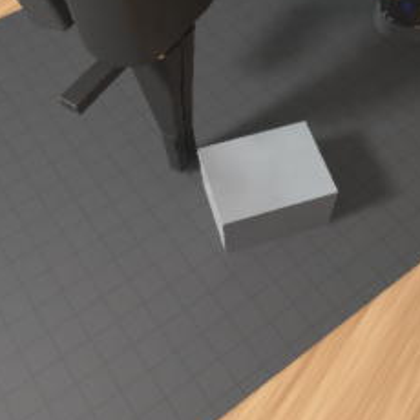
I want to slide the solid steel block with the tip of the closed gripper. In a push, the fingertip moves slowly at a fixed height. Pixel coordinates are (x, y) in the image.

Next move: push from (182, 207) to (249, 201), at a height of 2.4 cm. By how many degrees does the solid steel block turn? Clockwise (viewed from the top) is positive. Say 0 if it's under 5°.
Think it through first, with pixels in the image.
In the image, it goes mostly right.
The center of mass is at (265, 188).
The push's line passes below the center of mass.
Pushing right, below the center of mass, turns it counterclockwise.
Answer: -9
